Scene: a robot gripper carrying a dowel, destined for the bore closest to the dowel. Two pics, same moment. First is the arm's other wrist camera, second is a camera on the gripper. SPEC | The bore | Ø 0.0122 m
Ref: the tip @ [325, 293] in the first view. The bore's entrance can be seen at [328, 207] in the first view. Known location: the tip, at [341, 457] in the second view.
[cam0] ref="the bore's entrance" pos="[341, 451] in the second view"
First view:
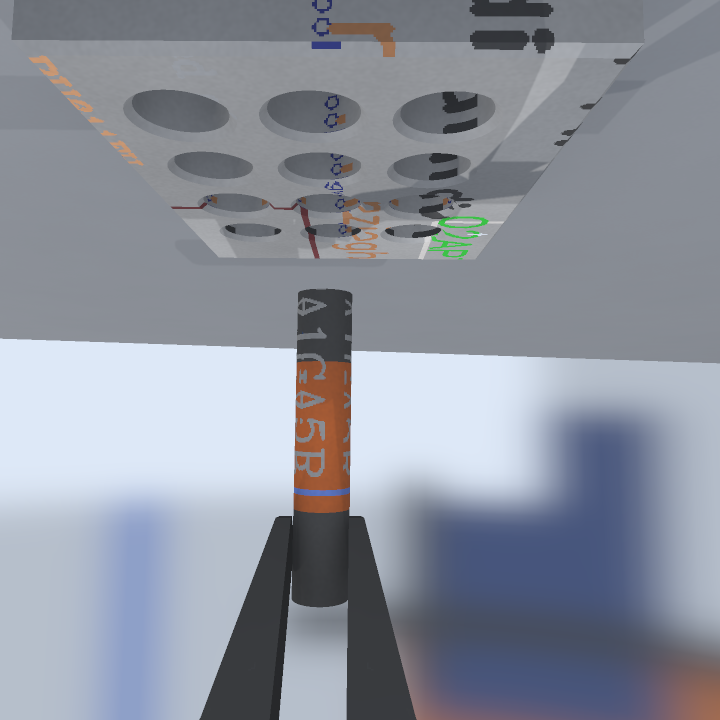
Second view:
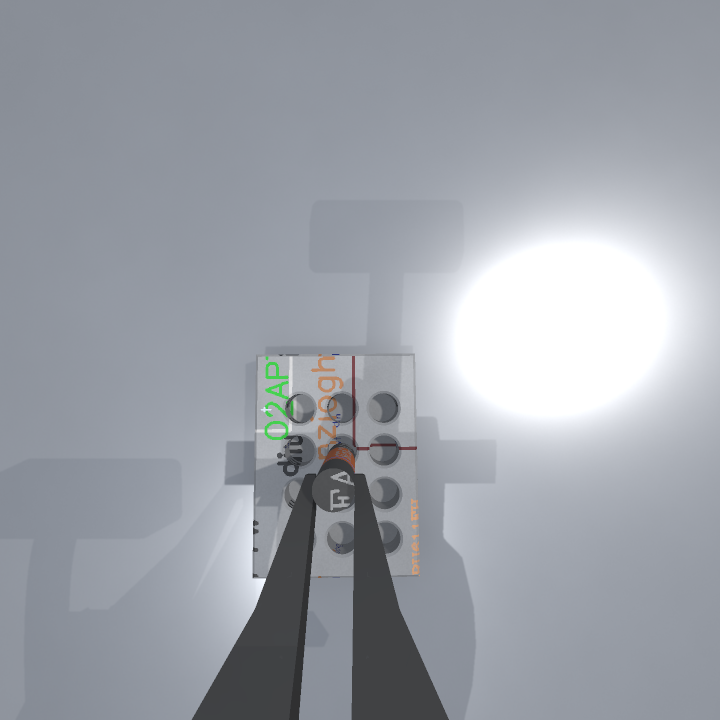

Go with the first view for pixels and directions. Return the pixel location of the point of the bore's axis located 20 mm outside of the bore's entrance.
[327, 313]
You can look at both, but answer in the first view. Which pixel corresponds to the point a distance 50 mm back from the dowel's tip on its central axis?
[320, 574]
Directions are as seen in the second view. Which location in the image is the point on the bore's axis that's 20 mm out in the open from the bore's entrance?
[339, 458]
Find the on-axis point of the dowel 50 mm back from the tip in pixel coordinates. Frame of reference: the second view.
[334, 486]
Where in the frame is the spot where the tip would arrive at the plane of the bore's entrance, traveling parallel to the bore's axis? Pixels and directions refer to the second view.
[342, 451]
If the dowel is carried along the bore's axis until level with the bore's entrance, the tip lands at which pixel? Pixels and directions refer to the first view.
[326, 207]
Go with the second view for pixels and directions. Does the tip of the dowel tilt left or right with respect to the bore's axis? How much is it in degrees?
0°
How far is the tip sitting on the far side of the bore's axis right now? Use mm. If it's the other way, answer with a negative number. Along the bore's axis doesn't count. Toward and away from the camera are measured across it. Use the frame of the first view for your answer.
0
